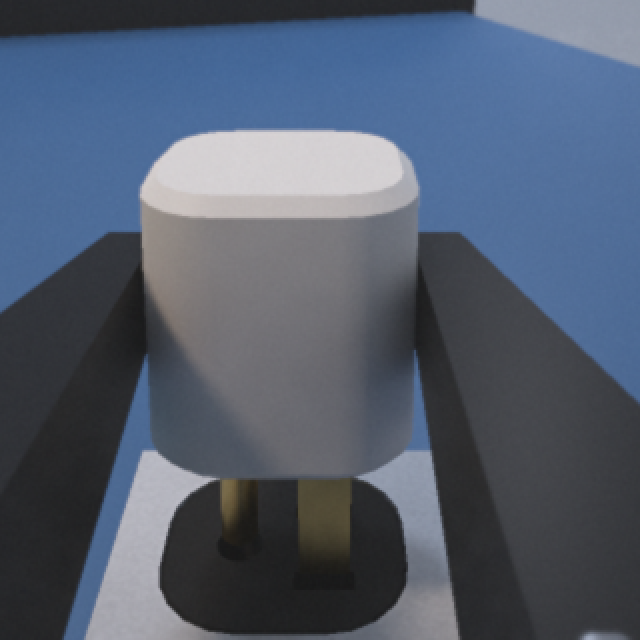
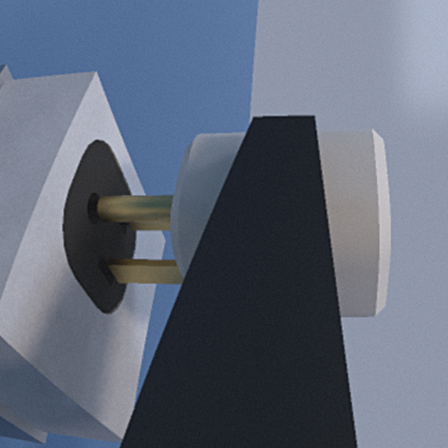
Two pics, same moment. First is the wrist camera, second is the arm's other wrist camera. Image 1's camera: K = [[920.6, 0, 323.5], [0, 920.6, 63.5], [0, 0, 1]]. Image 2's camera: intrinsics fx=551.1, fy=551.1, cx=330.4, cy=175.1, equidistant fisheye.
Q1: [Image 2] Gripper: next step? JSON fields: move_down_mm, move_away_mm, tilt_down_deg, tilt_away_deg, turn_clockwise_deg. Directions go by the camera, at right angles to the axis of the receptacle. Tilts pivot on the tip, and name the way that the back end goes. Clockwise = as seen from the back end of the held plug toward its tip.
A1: {"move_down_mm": 0.0, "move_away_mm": 0.0, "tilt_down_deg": 0, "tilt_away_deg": 0, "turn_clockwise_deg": 0}
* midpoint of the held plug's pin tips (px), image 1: x=285, y=535
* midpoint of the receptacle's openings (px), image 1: x=284, y=544
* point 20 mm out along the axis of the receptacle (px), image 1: x=283, y=407
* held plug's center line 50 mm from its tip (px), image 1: x=281, y=171
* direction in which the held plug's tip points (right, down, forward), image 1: [0.00, 0.98, 0.21]
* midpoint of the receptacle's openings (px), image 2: x=105, y=228
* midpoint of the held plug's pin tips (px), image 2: x=111, y=228
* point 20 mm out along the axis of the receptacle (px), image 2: x=203, y=228
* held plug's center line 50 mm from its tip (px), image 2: x=375, y=225
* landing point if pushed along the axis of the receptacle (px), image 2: x=105, y=228
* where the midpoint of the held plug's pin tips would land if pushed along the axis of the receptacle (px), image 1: x=285, y=544
